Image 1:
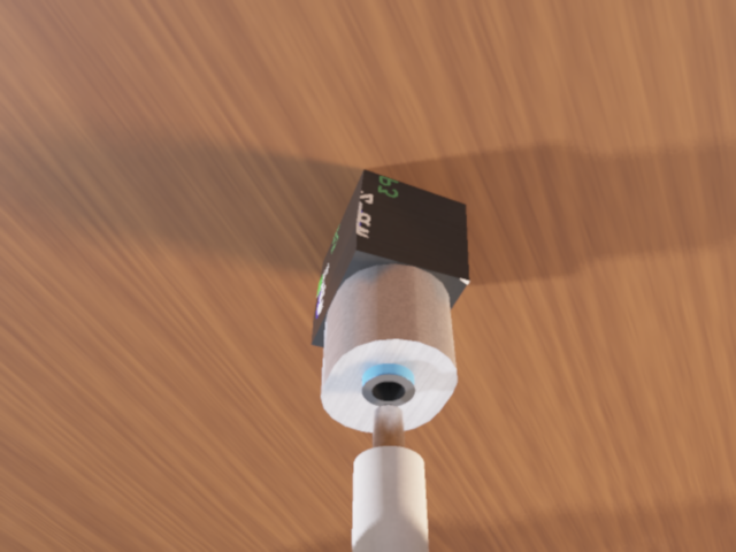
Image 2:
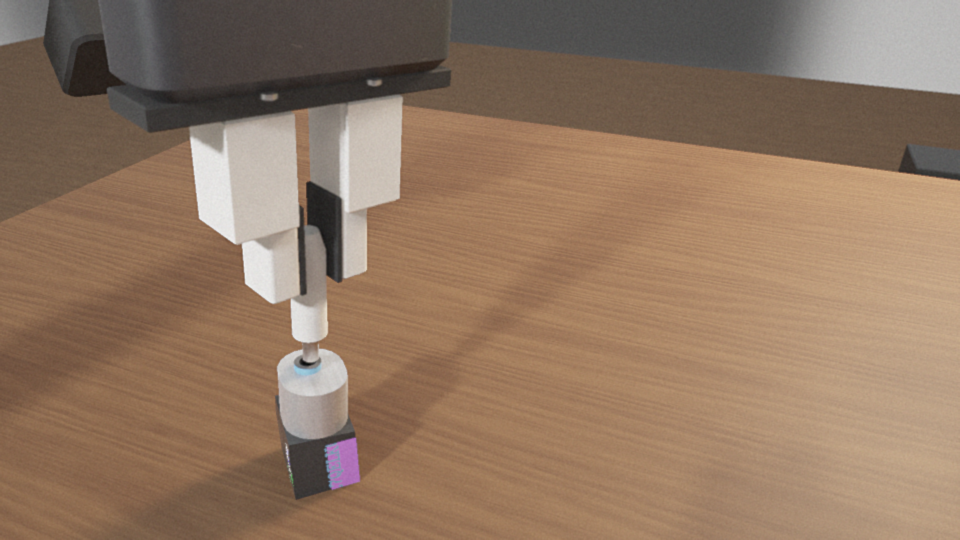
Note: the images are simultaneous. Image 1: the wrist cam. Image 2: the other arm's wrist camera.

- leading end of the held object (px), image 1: (387, 410)
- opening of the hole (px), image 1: (388, 391)
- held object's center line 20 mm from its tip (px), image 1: (389, 516)
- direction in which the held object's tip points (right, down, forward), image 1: [0.00, -0.70, 0.72]
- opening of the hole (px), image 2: (307, 361)
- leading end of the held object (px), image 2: (311, 359)
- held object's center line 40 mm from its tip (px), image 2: (307, 256)
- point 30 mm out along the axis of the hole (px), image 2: (304, 287)
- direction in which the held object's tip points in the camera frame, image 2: [-0.08, 0.88, 0.47]
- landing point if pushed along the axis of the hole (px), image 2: (311, 364)
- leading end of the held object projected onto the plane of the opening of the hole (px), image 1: (387, 399)

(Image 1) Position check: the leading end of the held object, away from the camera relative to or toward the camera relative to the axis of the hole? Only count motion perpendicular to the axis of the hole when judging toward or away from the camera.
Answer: away
